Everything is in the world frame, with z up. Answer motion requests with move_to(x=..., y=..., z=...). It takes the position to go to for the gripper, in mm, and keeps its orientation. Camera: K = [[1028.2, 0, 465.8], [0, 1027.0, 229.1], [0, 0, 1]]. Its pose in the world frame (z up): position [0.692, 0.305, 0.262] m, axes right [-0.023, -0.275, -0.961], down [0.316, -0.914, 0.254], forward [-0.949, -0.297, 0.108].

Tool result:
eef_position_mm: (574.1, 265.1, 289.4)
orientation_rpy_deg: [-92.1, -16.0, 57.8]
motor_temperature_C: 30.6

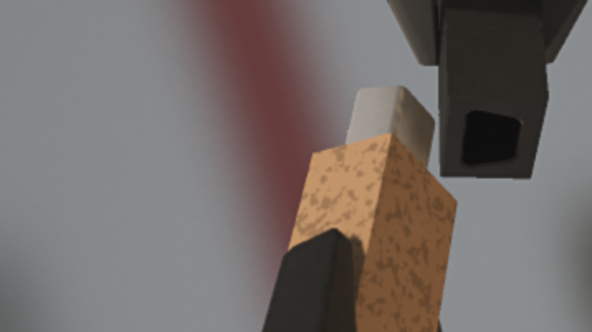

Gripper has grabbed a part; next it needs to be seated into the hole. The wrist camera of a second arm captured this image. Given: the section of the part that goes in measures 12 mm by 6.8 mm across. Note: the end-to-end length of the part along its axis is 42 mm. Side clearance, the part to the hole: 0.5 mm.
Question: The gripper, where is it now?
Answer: (574.1, 265.1, 289.4)

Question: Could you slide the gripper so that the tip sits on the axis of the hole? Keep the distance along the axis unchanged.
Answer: move_to(x=568.0, y=255.3, z=279.2)

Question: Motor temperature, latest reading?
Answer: 30.6 C
